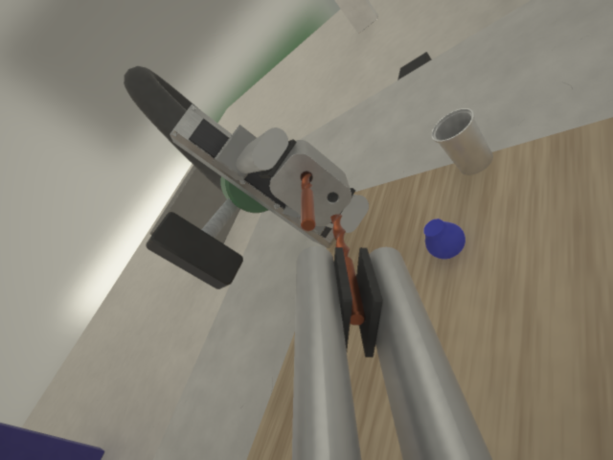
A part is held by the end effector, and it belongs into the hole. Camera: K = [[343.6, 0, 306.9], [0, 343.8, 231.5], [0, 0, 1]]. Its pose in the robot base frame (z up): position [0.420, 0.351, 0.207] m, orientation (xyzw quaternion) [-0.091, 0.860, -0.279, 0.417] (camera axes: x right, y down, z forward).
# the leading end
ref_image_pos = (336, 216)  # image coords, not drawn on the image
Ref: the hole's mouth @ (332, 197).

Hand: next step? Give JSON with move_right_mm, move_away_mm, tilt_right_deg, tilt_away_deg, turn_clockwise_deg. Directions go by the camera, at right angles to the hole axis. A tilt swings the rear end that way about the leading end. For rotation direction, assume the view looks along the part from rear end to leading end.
{"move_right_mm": 0.0, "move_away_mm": 0.1, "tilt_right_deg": 0, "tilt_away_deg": 0, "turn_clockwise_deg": 0}

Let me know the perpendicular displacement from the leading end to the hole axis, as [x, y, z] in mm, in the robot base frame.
[0.0, 0.0, -0.1]

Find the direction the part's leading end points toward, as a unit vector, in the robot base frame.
[0.64, -0.76, -0.14]
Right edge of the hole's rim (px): (338, 196)
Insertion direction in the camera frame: [-0.01, -0.50, 0.86]
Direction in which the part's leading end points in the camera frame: [-0.02, -0.50, 0.86]
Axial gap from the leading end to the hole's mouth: 20.0 mm
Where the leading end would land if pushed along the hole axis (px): (332, 197)
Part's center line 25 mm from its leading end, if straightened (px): (342, 247)
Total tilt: 0°
